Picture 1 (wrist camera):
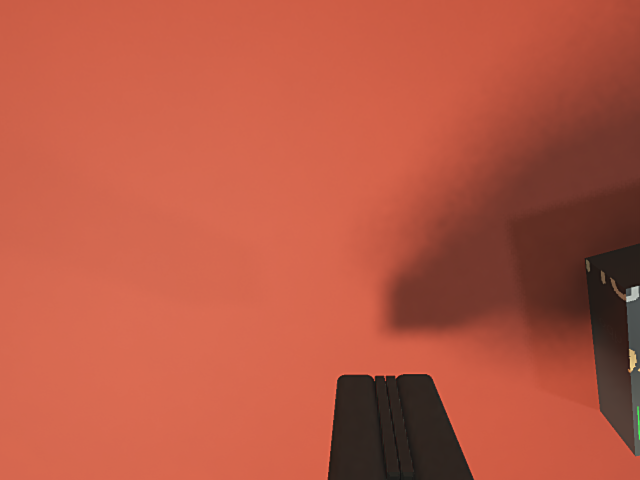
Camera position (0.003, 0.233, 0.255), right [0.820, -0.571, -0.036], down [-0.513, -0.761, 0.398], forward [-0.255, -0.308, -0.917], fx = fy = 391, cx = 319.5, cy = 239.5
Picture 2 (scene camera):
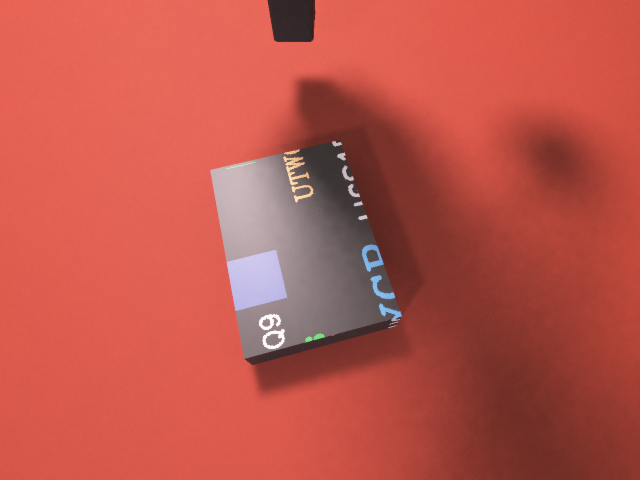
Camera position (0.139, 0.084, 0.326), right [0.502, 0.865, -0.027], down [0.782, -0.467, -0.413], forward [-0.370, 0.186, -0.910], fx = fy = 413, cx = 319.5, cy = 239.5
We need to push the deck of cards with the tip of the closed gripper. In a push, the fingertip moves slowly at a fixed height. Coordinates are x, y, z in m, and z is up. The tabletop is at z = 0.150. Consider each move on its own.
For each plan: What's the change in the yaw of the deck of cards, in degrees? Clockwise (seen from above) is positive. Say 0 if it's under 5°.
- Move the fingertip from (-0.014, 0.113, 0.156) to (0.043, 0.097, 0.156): -15
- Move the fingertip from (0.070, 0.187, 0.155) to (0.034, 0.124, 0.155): -35
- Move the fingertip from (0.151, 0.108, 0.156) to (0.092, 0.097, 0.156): 15
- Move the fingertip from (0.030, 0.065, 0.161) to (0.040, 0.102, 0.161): 24
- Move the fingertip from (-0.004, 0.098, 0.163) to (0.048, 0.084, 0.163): -27
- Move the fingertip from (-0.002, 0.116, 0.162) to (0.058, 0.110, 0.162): 0
